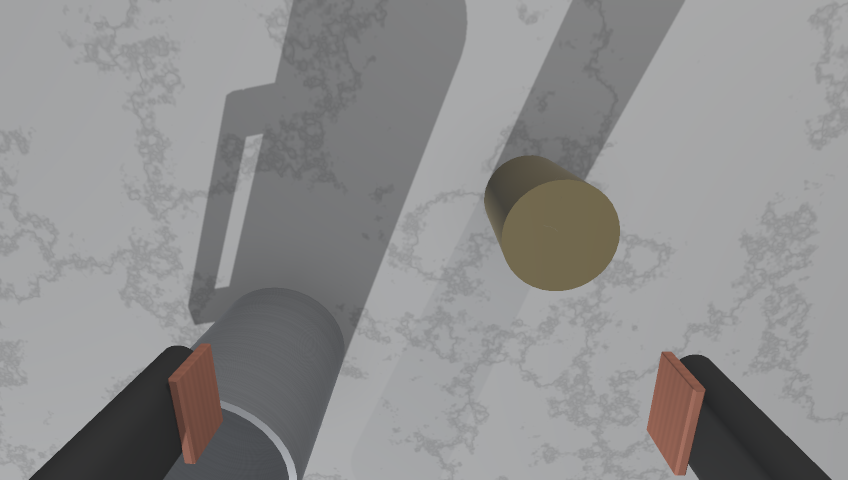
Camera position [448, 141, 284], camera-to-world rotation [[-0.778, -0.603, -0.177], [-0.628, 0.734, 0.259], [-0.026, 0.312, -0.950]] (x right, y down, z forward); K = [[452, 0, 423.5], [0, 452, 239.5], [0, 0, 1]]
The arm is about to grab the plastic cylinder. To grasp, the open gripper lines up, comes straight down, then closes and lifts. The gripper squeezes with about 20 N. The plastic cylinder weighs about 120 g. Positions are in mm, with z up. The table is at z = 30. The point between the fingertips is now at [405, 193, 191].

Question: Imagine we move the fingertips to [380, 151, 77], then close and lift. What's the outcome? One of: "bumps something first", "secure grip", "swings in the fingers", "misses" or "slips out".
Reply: secure grip
